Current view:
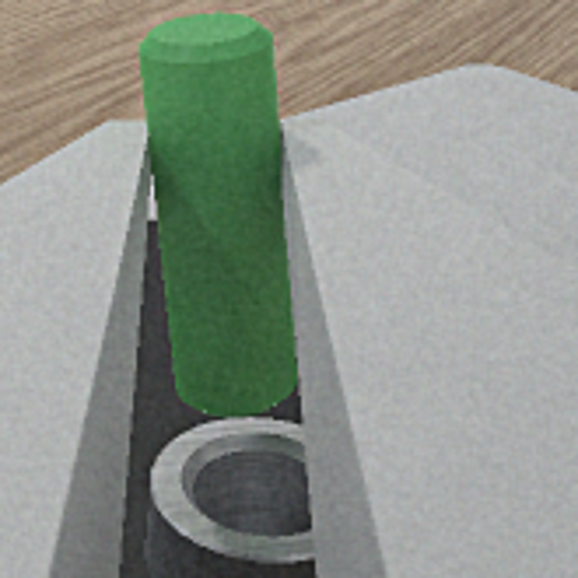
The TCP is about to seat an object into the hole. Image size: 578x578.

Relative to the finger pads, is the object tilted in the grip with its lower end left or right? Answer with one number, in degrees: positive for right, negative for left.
+4.7
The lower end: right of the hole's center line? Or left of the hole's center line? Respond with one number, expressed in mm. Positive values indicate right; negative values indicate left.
-4.0
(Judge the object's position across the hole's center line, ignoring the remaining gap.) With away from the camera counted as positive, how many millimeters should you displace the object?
-4.3 mm
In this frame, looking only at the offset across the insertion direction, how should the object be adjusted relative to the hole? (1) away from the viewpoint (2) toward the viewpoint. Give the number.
2
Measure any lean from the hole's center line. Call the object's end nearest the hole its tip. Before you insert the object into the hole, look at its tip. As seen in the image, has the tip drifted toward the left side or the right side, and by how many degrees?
The right side, 9.0 degrees
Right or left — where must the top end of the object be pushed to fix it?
It must be pushed to the right.
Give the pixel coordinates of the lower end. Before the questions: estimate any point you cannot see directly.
[237, 390]
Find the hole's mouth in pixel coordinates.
[263, 481]
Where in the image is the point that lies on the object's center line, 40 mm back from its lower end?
[207, 62]
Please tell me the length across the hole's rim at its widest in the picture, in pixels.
139 px
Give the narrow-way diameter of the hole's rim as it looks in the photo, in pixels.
87 px
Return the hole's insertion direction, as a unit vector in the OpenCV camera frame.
[-0.07, 0.93, 0.36]
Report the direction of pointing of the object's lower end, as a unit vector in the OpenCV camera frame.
[0.08, 0.93, 0.36]
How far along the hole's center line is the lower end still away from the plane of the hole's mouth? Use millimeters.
9.0 mm
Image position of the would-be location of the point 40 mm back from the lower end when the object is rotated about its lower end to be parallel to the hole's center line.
[267, 62]
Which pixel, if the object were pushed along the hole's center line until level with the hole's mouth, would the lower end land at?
[231, 455]
